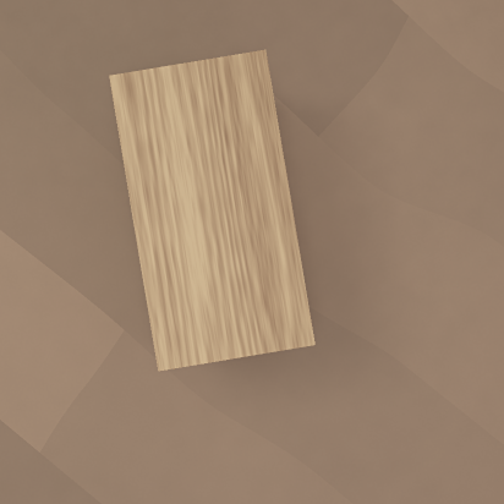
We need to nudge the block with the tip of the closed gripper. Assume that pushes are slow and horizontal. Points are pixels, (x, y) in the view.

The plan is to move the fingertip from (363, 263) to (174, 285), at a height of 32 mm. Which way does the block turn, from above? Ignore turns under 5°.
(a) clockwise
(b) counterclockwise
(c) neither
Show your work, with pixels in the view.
In the view, it goes mostly left.
The center of mass is at (213, 215).
The push's line passes below the center of mass.
Pushing left, below the center of mass, turns it clockwise.
Answer: a
